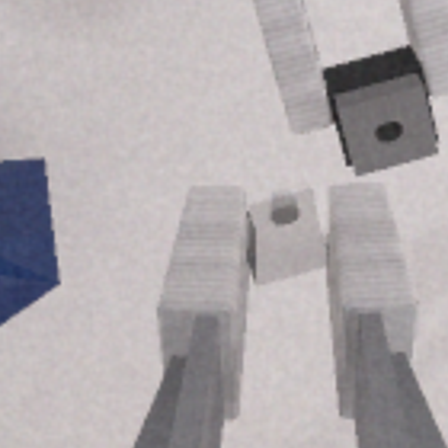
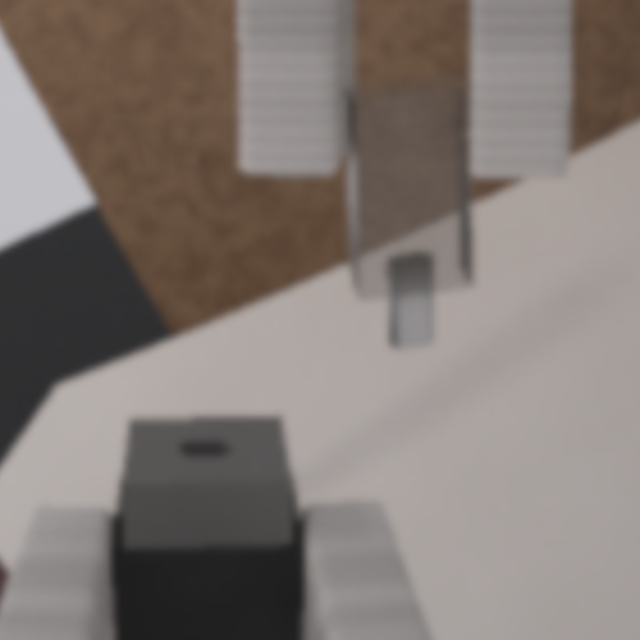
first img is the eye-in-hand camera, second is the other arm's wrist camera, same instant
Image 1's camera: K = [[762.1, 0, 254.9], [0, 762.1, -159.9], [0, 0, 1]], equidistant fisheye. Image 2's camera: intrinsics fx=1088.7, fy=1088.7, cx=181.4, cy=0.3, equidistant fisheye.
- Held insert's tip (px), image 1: (283, 196)
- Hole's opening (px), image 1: (389, 132)
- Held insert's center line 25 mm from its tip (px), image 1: (287, 249)
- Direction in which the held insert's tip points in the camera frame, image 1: [0.01, 0.10, 0.99]
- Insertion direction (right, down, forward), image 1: [0.03, -0.02, 1.00]
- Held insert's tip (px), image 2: (411, 341)
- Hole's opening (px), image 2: (206, 448)
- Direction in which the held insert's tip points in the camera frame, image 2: [0.08, 0.98, 0.18]
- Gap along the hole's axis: 11 mm
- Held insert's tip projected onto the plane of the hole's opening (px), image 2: (407, 427)
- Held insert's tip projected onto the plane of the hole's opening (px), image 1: (283, 172)
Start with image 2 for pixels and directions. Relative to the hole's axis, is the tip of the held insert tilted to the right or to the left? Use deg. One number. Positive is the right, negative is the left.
3
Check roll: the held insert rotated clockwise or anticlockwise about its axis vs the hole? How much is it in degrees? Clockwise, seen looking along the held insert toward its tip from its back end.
Unclear from this view: probably between 12 deg clockwise and 21 deg anticlockwise. A closer look or another angle would help.
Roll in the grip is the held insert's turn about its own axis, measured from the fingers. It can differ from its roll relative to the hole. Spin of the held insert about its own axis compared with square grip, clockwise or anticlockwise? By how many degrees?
Can't tell exactly from this view: somewhere between 9 deg clockwise and 24 deg anticlockwise. A closer look or another angle would help.
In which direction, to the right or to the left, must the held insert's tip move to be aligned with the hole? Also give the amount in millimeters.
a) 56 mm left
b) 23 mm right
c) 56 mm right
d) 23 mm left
d
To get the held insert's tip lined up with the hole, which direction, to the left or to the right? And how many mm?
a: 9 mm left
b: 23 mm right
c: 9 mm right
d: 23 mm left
d
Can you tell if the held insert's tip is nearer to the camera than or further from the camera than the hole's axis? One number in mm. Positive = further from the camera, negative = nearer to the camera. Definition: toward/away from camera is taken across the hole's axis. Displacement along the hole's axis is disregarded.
5
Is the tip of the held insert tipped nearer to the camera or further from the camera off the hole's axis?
Further
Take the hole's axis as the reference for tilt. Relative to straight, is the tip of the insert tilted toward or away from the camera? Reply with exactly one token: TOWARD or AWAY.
AWAY
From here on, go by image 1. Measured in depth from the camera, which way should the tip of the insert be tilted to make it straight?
Toward the camera
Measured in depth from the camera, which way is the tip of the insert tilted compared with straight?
Away from the camera
